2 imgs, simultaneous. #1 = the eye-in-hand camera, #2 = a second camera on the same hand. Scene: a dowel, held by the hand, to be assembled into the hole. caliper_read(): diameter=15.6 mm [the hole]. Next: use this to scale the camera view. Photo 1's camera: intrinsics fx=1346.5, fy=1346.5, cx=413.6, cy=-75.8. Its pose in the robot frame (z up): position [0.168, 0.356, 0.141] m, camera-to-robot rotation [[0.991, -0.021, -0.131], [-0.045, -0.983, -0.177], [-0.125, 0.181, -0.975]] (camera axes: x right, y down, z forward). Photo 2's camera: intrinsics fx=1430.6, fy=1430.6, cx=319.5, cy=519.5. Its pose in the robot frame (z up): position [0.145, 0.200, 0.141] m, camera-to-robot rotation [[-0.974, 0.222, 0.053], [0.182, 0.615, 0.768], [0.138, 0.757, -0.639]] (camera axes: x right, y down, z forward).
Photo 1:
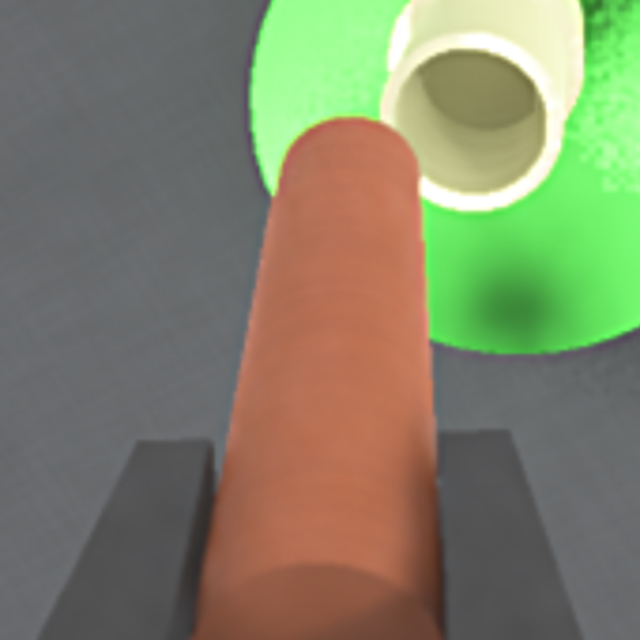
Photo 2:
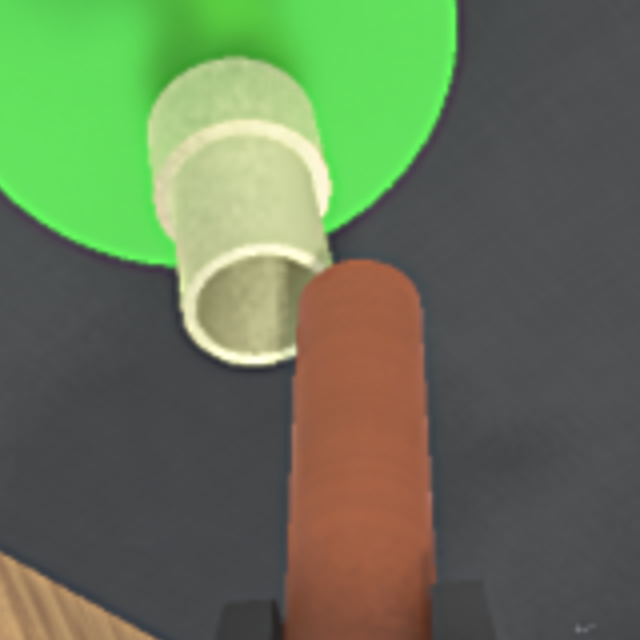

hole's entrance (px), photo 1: x=470, y=122
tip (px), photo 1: x=348, y=181
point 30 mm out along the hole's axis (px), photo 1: x=438, y=246
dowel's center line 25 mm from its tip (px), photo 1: x=339, y=323
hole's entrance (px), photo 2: x=261, y=306
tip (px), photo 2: x=359, y=310
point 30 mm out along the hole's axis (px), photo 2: x=293, y=495
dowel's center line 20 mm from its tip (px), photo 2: x=360, y=432
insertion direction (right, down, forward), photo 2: [-0.14, -0.76, 0.64]
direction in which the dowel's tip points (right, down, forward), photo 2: [0.01, -0.73, 0.69]
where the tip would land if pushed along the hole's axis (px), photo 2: x=348, y=264
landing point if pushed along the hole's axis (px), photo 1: x=362, y=152

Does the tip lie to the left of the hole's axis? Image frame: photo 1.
yes

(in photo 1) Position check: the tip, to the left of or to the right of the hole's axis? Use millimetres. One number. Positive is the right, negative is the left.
-9.1

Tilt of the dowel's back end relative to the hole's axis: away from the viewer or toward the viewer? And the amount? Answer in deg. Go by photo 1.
away, 1°

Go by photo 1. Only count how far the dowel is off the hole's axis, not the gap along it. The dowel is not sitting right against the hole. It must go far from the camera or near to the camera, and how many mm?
Near to the camera, by 7.1 mm.

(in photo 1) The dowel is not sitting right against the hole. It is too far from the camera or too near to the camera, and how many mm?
Too far from the camera, by 7.1 mm.

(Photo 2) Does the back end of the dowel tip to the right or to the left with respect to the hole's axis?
left

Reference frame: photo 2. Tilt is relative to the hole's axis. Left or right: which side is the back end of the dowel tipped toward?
Left
